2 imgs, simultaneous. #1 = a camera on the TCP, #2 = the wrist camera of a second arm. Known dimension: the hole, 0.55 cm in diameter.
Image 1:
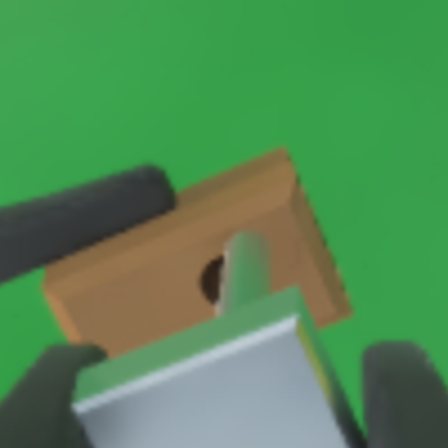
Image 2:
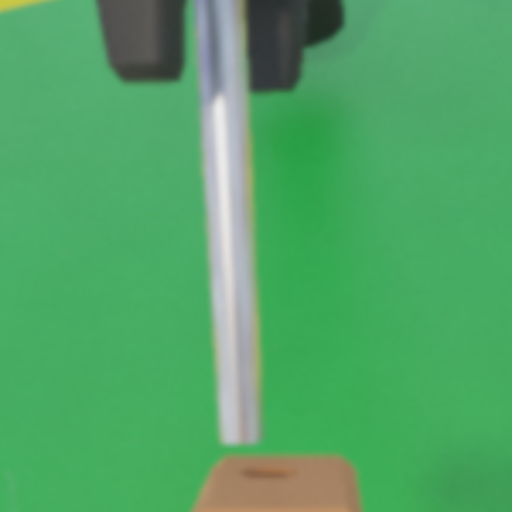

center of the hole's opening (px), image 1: x=227, y=282
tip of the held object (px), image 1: x=248, y=252
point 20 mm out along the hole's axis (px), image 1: x=236, y=355
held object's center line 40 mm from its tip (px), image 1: x=235, y=419
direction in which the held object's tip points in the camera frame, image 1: [-0.03, -0.39, 0.92]
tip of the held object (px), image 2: x=242, y=439
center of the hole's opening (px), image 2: x=268, y=472
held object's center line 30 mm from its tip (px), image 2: x=224, y=113
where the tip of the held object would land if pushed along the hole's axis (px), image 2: x=242, y=466
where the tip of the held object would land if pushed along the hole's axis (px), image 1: x=247, y=244
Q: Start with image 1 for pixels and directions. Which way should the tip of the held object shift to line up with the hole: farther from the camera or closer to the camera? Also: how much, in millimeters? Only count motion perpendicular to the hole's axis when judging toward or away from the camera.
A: farther, 4 mm
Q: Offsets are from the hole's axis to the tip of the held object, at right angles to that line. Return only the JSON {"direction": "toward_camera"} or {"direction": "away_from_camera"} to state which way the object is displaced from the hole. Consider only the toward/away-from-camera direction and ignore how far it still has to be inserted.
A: {"direction": "toward_camera"}
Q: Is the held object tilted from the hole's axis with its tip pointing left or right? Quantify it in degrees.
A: right, 4°
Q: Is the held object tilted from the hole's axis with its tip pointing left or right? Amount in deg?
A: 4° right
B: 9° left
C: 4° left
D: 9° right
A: A
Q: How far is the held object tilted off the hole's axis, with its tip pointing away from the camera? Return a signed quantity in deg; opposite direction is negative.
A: 1
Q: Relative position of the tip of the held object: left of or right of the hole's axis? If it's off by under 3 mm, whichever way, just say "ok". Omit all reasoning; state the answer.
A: ok
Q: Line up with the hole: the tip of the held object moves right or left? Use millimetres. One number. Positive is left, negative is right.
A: 2
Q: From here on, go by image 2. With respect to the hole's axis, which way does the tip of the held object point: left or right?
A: right
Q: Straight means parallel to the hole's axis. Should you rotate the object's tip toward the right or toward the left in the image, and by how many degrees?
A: Toward the left, 2°
